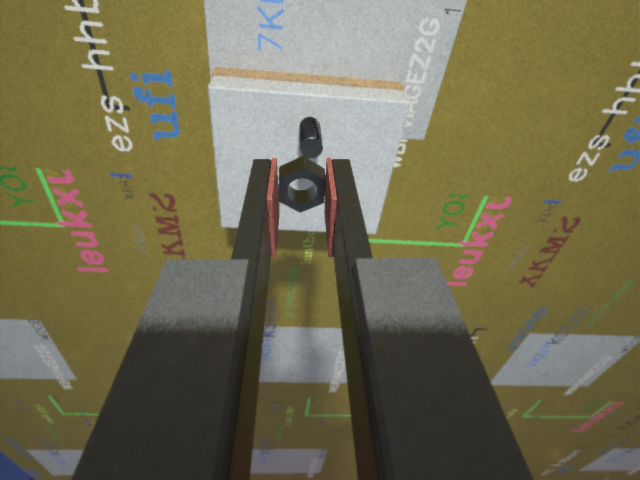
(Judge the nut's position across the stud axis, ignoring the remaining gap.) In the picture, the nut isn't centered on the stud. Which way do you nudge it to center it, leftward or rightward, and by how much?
Rightward, 4.6 mm
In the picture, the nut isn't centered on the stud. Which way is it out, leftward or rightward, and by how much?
Leftward, 4.6 mm
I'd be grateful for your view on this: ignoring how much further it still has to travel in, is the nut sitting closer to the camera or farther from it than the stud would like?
closer
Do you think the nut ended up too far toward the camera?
Yes
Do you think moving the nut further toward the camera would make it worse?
Yes
